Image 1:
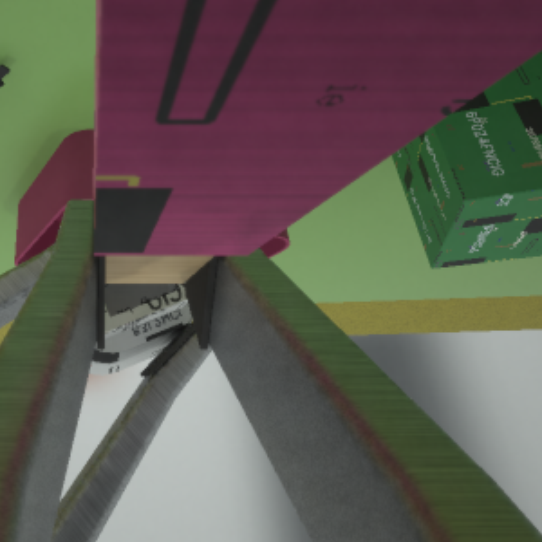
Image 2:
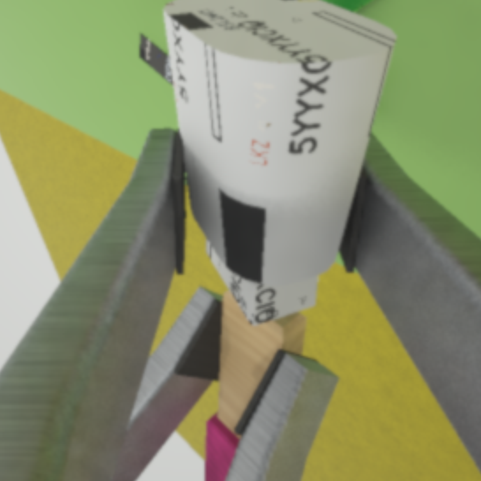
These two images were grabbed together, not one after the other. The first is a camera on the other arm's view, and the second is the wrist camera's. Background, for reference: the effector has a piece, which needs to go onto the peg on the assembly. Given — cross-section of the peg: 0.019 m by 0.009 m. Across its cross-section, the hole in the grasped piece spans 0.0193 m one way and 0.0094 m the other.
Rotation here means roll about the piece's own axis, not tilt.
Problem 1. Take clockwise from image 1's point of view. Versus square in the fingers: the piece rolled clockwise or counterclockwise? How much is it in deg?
22° clockwise
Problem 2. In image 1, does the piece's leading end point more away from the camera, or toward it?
toward
